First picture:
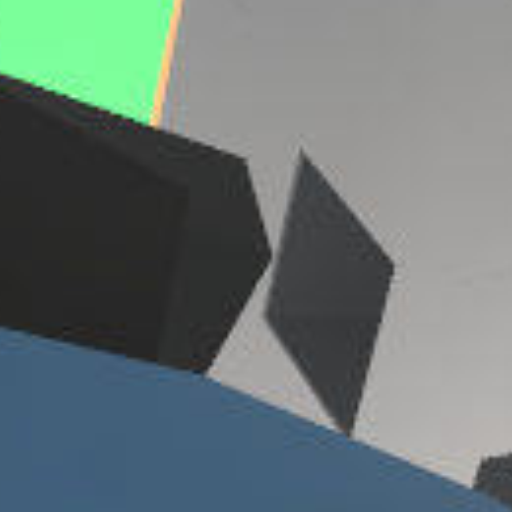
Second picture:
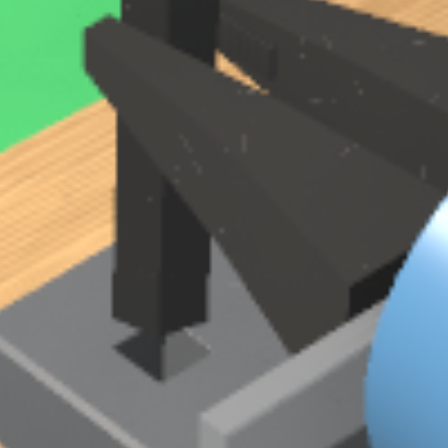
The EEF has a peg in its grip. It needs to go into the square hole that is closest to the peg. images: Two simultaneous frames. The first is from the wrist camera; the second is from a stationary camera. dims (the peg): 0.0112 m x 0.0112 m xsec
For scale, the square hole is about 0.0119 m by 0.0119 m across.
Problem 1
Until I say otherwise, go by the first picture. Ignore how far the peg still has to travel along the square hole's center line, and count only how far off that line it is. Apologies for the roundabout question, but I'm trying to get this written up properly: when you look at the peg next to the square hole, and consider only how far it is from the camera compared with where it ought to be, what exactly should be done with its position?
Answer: Move it closer to the camera
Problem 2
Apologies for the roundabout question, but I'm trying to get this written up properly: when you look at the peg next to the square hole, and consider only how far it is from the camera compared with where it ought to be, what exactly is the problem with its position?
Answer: It's too far from the camera
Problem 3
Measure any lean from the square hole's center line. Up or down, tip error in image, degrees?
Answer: Down 20°
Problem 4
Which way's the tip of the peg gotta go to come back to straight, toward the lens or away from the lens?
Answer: Away
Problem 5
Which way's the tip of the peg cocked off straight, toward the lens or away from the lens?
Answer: Toward
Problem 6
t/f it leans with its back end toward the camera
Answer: false
